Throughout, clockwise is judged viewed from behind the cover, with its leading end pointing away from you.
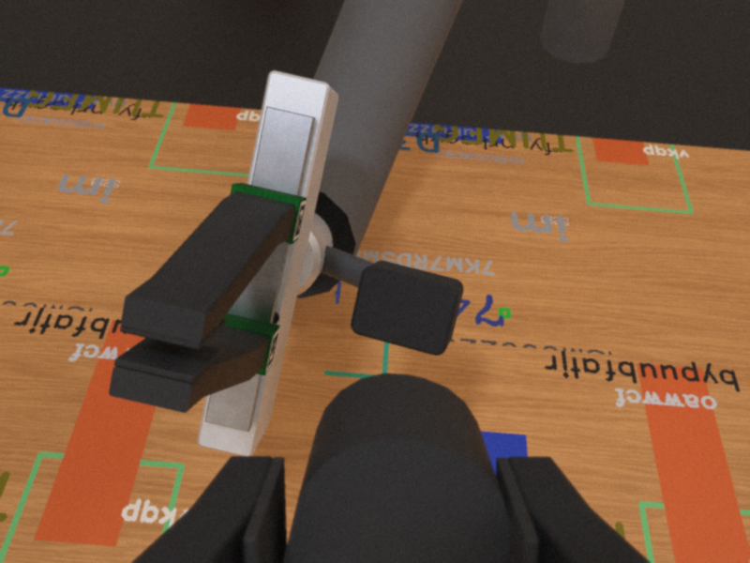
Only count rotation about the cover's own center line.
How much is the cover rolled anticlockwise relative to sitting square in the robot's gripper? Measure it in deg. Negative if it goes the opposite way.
-14
